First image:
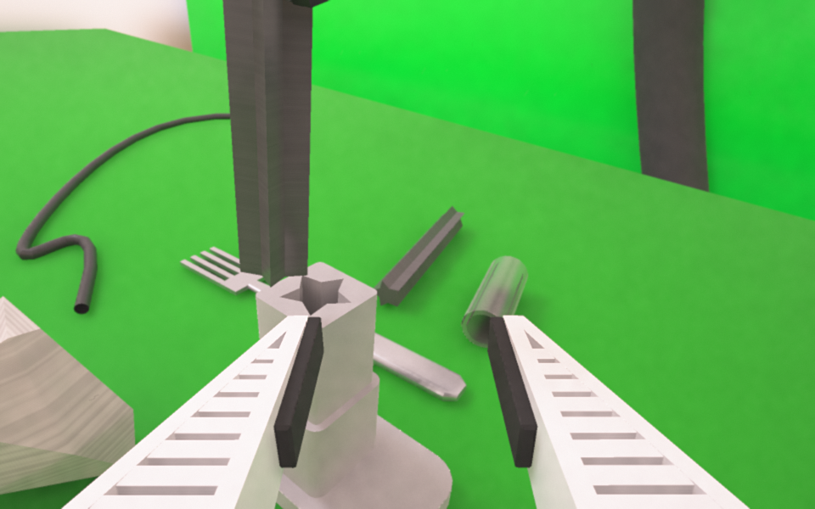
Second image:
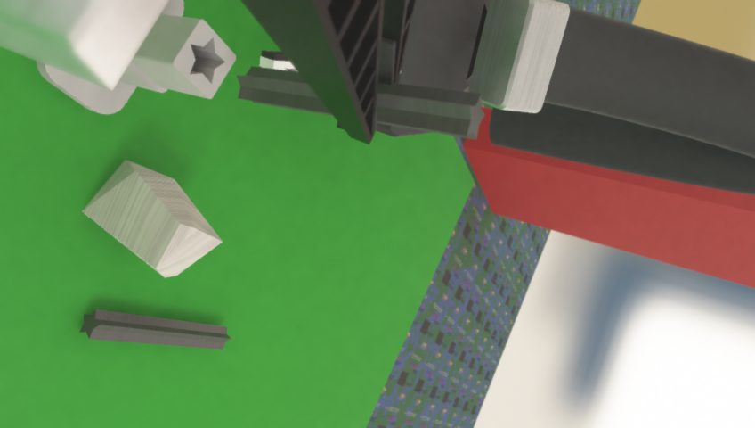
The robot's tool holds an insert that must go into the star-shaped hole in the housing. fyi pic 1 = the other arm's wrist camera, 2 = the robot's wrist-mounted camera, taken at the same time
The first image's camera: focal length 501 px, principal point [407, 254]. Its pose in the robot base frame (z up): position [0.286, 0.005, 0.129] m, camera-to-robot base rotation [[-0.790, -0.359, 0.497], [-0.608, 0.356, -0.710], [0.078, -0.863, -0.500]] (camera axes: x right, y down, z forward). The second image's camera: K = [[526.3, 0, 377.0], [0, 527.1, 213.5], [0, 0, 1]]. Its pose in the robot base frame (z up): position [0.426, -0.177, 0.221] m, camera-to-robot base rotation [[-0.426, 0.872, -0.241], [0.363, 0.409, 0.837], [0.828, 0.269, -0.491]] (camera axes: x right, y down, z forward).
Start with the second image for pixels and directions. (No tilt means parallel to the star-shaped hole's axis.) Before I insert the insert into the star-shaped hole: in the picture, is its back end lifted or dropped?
Lifted
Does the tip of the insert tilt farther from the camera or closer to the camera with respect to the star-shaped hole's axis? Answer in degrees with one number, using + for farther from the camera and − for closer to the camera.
-1
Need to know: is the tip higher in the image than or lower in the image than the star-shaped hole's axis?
lower
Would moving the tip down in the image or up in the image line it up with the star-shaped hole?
up
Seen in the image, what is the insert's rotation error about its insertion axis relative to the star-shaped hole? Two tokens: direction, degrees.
anticlockwise 7
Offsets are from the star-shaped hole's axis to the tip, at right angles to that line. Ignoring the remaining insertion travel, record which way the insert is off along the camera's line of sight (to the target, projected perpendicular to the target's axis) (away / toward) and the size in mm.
Away, 10 mm
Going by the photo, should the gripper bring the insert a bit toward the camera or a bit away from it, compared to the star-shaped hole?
A bit toward the camera, 10 mm.
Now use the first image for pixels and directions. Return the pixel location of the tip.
[275, 267]
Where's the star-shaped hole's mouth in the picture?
[317, 293]
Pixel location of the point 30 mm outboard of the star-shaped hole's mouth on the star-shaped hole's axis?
[316, 172]
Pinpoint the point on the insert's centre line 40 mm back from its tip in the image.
[271, 66]
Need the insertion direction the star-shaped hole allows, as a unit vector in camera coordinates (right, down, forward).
[-0.08, 0.86, 0.50]
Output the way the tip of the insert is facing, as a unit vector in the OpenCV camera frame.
[-0.12, 0.85, 0.52]
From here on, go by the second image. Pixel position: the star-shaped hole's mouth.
[206, 60]
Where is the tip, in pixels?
[248, 85]
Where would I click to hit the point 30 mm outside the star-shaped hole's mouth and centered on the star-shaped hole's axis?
[266, 71]
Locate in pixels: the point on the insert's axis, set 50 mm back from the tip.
[361, 101]
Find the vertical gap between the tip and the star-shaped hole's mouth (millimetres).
12 mm
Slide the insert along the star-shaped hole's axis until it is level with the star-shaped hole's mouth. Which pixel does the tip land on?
[225, 80]
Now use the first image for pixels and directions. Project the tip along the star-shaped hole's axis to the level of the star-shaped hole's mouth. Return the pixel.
[278, 314]
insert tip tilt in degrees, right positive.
-2
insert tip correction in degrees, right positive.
2
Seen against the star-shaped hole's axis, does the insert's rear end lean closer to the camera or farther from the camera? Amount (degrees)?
closer, 2 degrees
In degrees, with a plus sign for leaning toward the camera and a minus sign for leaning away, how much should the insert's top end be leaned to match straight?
-2°
